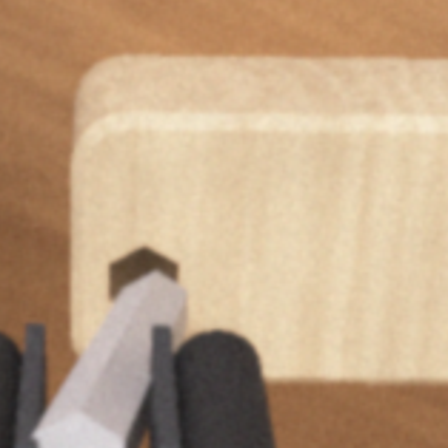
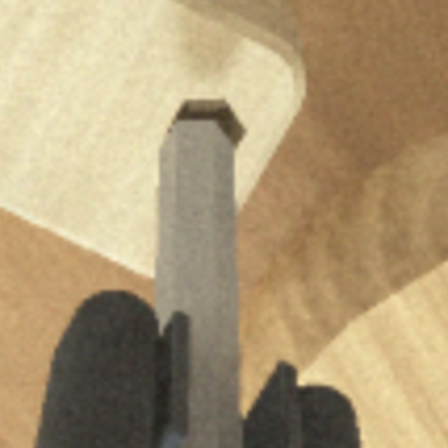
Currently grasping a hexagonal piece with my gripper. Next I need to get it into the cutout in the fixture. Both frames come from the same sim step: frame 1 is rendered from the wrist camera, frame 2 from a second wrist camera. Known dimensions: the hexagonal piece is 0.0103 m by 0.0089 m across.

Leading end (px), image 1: (155, 307)
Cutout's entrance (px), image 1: (144, 282)
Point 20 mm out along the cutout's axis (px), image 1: (147, 345)
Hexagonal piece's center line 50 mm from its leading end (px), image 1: (110, 398)
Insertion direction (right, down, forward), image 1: [-0.01, -0.42, 0.91]
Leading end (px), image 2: (196, 147)
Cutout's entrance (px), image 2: (205, 132)
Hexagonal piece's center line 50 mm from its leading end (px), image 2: (196, 394)
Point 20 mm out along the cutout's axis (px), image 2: (205, 181)
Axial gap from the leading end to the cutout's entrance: 8.3 mm
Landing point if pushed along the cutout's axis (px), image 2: (197, 128)
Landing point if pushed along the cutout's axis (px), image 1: (154, 282)
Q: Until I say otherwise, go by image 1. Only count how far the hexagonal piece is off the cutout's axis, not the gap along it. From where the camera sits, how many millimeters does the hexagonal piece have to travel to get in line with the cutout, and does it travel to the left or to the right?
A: 1.4 mm, to the left
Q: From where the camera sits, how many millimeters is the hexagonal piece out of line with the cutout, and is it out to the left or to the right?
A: 1.4 mm, to the right
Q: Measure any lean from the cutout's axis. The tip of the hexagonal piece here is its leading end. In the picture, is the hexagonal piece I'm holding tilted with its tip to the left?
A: No
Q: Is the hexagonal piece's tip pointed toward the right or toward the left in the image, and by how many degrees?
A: Toward the right, 7°
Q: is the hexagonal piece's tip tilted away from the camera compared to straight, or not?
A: yes
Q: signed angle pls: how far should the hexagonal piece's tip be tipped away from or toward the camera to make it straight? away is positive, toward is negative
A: -14°
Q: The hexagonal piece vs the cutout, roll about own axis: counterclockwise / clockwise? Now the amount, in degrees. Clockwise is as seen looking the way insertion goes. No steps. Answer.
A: 0°
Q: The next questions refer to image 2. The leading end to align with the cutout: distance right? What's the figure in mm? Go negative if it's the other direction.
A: +1.3
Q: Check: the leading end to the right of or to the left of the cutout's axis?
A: Left
